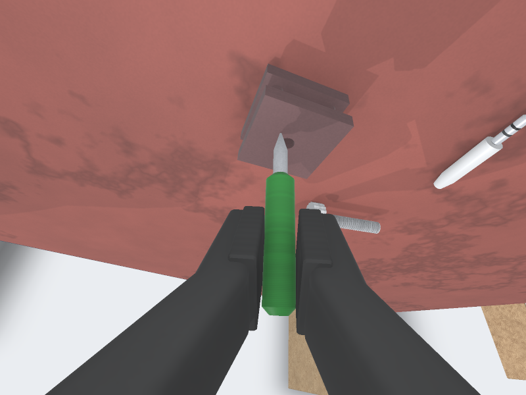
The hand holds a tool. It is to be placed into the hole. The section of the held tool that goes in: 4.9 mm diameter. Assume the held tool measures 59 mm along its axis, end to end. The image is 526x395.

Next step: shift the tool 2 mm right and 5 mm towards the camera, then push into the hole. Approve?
Not yet. That move goes the wrong way. Tilt the tool's back end 9 deg towards the camera, pivoting on its tip. Shift the tool 2 mm right and 5 mm away from the camera. Then guide it straight in.
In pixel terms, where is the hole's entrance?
[287, 143]
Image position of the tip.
[280, 133]
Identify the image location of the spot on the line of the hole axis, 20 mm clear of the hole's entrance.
[286, 187]
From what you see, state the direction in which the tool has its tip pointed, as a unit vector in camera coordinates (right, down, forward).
[0.04, -0.92, 0.40]
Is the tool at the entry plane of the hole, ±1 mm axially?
Yes
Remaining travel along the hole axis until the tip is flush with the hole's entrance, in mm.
0 mm
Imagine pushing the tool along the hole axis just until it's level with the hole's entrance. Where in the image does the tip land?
[280, 133]
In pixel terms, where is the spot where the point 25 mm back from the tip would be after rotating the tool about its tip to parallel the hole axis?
[278, 191]
